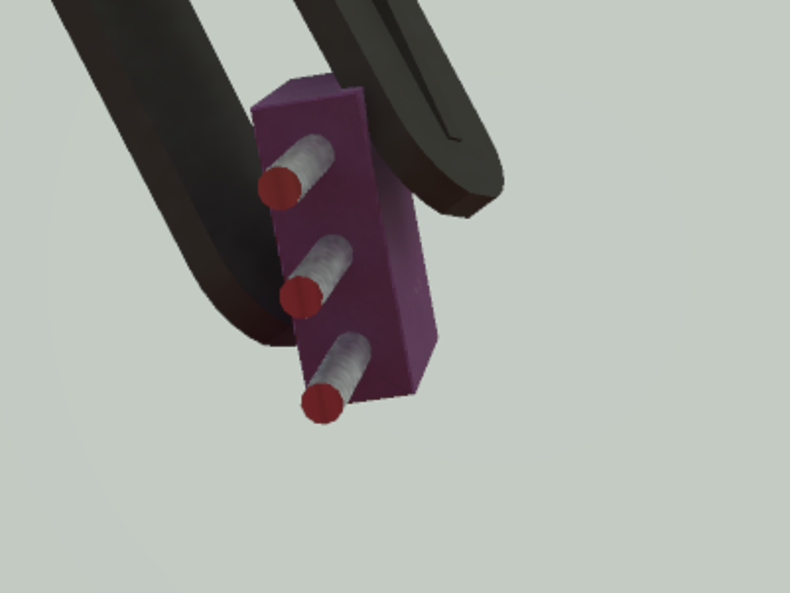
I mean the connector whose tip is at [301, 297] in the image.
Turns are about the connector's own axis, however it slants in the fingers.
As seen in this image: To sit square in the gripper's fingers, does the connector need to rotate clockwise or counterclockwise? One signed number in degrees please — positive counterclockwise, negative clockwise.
28.9

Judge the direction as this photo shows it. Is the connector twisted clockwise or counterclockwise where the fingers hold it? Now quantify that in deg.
Clockwise, 28.9°

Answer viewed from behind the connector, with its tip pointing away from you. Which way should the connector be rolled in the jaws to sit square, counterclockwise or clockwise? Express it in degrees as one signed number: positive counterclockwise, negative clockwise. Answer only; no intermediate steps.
-28.9

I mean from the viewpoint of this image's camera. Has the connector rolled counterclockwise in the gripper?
No
